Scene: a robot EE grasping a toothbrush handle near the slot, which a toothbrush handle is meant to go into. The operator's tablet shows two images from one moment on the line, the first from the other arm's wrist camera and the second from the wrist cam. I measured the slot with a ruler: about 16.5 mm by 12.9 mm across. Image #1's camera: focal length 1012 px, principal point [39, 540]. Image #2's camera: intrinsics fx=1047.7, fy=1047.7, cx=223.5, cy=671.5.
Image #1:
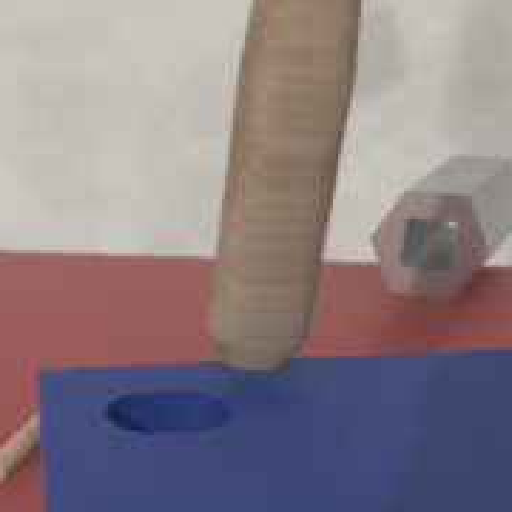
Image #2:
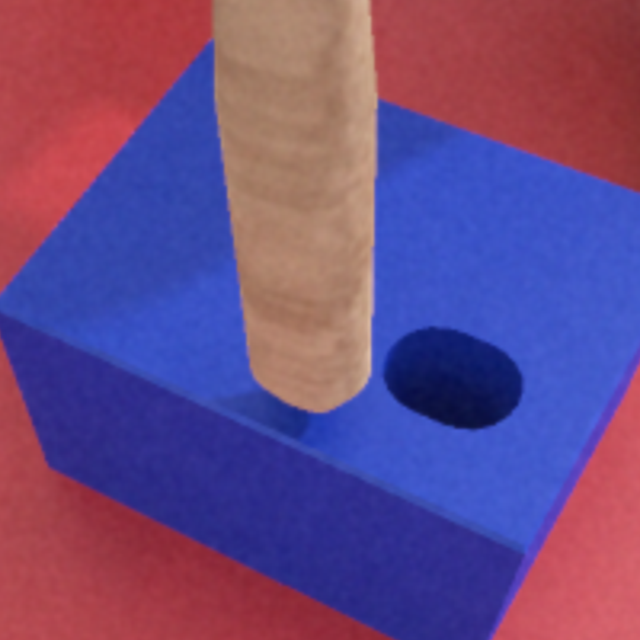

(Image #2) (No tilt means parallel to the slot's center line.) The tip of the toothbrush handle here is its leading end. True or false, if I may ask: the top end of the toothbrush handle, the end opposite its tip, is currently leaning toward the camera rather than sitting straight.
False

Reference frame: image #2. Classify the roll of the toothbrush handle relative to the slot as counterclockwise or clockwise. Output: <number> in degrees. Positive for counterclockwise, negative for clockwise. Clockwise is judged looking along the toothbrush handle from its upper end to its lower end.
3

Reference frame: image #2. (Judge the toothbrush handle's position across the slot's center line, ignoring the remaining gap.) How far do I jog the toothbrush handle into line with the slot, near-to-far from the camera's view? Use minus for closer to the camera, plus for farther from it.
+5.2 mm

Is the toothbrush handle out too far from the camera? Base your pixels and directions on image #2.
No

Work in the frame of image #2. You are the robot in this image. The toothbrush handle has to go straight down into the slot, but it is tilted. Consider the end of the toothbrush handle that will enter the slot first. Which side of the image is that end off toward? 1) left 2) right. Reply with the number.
2

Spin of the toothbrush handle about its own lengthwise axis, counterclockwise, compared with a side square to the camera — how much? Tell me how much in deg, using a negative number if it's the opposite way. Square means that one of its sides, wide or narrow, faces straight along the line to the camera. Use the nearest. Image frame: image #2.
-29

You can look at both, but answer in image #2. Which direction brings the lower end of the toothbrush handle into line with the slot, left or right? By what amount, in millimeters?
right, 15.9 mm

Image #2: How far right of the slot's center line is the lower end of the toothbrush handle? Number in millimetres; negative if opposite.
-15.9
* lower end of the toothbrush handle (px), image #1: [253, 360]
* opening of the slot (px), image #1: [168, 411]
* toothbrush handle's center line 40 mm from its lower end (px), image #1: [301, 39]
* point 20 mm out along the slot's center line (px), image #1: [173, 258]
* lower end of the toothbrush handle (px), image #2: [311, 388]
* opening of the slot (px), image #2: [452, 377]
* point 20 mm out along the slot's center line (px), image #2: [482, 247]
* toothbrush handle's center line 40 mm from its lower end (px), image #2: [293, 58]
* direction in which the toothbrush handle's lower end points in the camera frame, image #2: [0.11, 0.41, 0.90]
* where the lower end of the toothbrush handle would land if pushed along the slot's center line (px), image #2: [310, 399]
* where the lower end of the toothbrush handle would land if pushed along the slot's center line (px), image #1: [252, 375]

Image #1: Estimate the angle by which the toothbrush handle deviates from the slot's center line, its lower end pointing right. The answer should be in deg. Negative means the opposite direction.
-4
